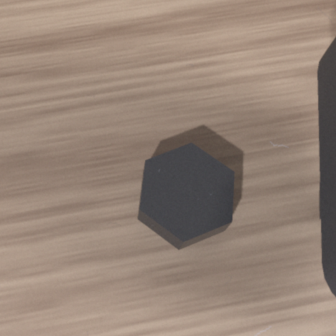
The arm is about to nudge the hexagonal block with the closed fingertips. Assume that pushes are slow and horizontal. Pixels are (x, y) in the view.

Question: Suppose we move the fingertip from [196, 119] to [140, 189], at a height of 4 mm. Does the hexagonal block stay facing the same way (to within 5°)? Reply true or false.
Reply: false

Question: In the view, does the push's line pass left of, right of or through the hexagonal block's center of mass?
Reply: Left of it

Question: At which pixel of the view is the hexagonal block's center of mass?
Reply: [185, 195]

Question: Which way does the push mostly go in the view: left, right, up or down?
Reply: down
